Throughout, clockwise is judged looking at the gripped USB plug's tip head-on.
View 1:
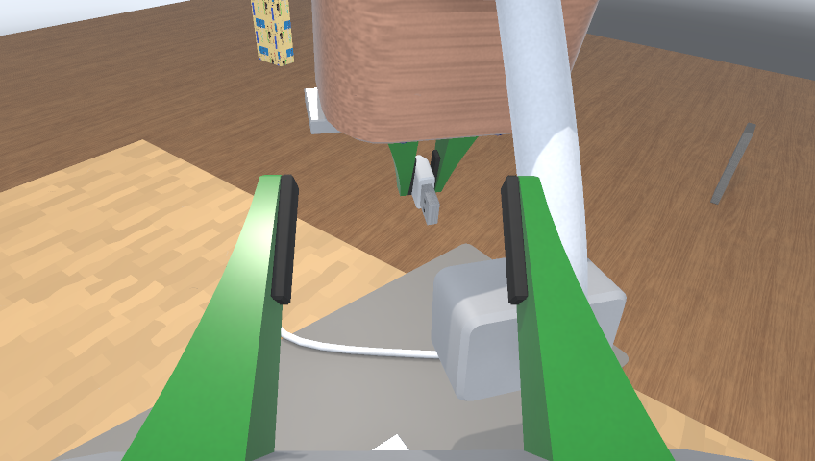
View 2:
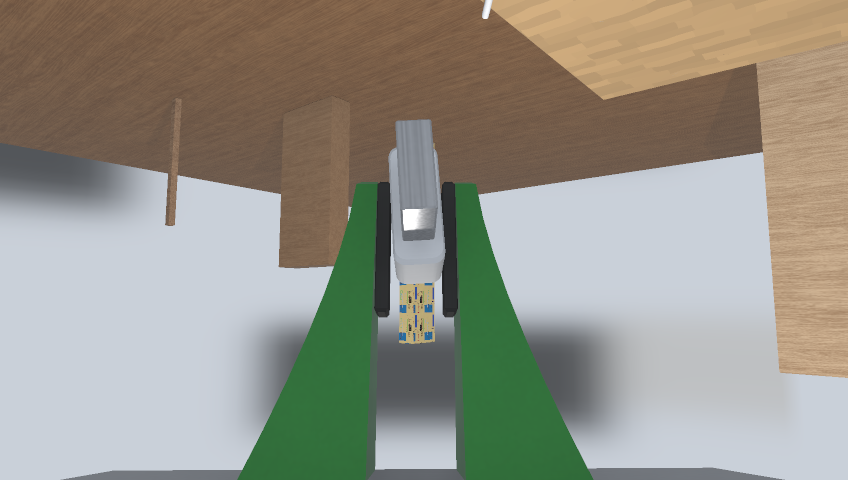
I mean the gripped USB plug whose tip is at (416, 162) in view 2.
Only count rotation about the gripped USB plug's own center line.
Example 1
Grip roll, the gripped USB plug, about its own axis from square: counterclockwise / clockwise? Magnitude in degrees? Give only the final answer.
counterclockwise, 3.6°
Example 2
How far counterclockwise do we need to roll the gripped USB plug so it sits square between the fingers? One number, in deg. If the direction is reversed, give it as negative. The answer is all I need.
-3.6
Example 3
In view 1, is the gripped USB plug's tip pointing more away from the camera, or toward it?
toward
